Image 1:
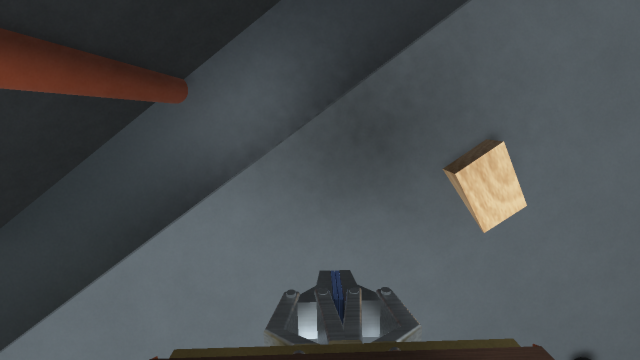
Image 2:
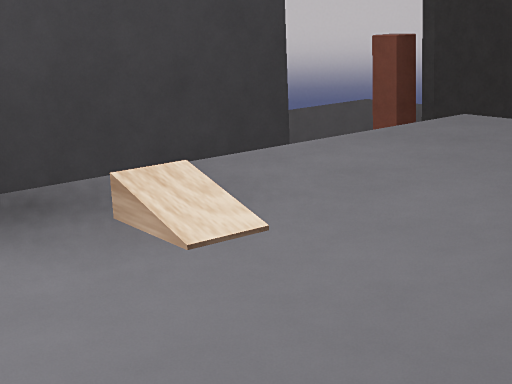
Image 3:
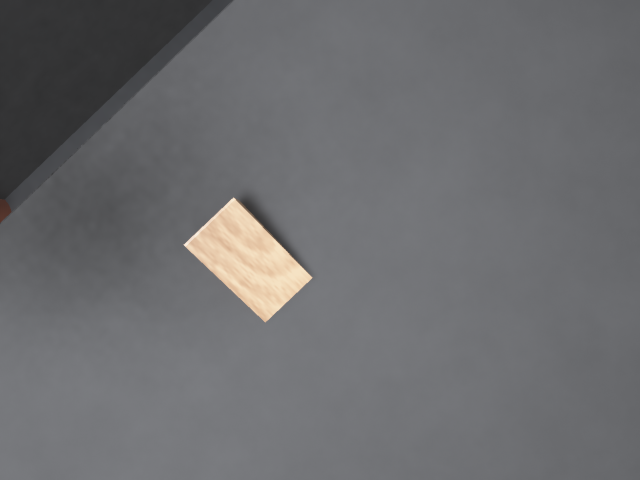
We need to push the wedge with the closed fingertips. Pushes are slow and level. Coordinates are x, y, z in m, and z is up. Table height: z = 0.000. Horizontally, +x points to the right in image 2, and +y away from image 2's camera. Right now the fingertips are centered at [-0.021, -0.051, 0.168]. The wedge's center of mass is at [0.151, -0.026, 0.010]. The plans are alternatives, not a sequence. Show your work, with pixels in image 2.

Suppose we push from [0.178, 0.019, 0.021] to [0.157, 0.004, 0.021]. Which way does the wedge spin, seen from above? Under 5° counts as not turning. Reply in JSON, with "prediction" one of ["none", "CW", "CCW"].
Center of mass: [176, 204]
Path: [222, 171] to [187, 177]
Looking along the push, its line passes 0.021 m right of the center of mass.
Pushing on the right turns it counterclockwise.
Answer: {"prediction": "CCW"}

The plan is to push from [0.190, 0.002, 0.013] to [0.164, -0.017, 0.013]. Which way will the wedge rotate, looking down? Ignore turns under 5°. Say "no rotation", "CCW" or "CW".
Center of mass: [176, 204]
Path: [238, 187] to [196, 195]
The line of the push goes through the center of mass.
That leaves almost no lever to turn it.
Answer: no rotation

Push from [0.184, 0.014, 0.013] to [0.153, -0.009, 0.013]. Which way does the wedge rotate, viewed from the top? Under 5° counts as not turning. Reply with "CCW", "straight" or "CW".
Center of mass: [176, 204]
Path: [230, 183] to [181, 193]
Looking along the push, its line passes 0.013 m right of the center of mass.
Pushing on the right turns it counterclockwise.
Answer: CCW

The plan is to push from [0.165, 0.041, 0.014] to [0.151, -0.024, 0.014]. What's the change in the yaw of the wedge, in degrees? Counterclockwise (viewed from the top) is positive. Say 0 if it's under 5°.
Center of mass: [176, 204]
Path: [204, 175] to [175, 197]
Looking along the push, its line passes 0.001 m right of the center of mass.
The fingertip meets that side 42° from head-on, so it slides along it, and the force ends up right of the center of mass.
That turns it counterclockwise.
Answer: 14

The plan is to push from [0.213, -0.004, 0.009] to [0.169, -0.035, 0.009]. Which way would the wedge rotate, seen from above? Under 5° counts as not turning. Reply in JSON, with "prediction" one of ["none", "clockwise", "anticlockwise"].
Center of mass: [176, 204]
Path: [274, 193] to [203, 209]
Looking along the push, its line passes 0.018 m left of the center of mass.
Pushing on the left turns it clockwise.
Answer: {"prediction": "clockwise"}

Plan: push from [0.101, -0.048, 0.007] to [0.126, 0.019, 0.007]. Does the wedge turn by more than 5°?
Center of mass: [176, 204]
Path: [88, 222] to [146, 194]
Looking along the push, its line passes 0.039 m left of the center of mass.
Pushing on the left turns it clockwise.
Answer: Yes
